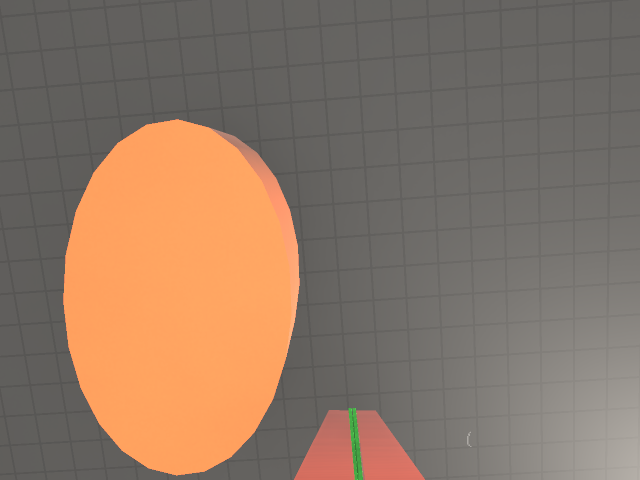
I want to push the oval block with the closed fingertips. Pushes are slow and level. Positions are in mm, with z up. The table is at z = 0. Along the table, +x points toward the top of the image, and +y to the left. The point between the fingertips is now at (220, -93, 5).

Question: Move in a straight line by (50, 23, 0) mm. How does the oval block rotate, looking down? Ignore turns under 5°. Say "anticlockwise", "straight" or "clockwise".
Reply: anticlockwise
